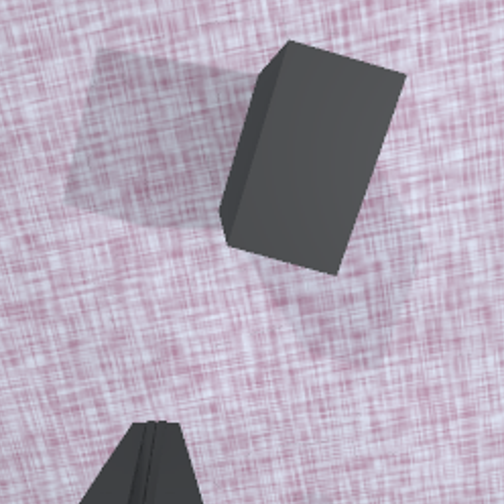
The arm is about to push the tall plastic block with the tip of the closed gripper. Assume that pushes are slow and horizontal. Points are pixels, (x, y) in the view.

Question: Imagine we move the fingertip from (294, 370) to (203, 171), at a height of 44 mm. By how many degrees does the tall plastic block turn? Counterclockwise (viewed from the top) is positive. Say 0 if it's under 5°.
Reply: -39
